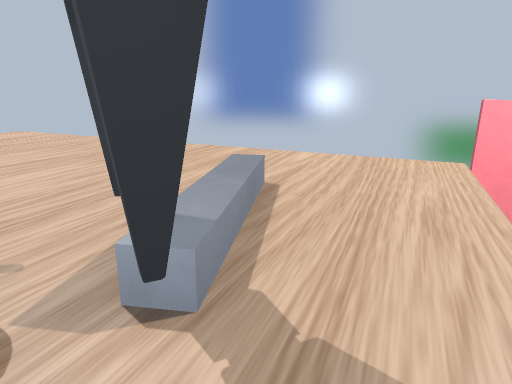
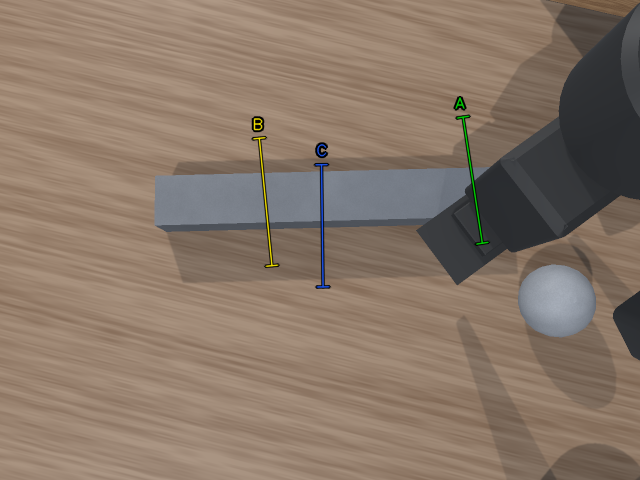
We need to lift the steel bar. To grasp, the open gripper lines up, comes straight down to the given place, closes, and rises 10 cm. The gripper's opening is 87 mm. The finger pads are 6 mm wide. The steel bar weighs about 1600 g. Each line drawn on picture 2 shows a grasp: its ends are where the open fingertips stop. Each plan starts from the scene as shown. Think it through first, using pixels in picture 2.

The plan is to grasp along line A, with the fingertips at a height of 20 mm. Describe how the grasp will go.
Open fingertips: [463, 117] and [482, 243]
Way in: clear.
The fingers overlap it by 8 mm from their tips.
Width at the pads: 32 mm
Once gripped, the pads press on it head-on.
Weight: about 1600 g
Center of mass: [326, 200], 99 mm horizontally from the middle of where it's gripped
That's more twist than the pads can resist.
Answer: It swings in the fingers, since they grip too far from its center of mass.

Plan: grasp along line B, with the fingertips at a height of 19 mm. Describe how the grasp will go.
Open fingertips: [259, 138] and [271, 265]
Way in: clear.
The fingers overlap it by 8 mm from their tips.
Width at the pads: 33 mm
Once gripped, the pads press on it about 5° from head-on.
Weight: about 1600 g
Center of mass: [326, 200], 41 mm horizontally from the middle of where it's gripped
That's more twist than the pads can resist.
Answer: It swings in the fingers, since they grip too far from its center of mass.
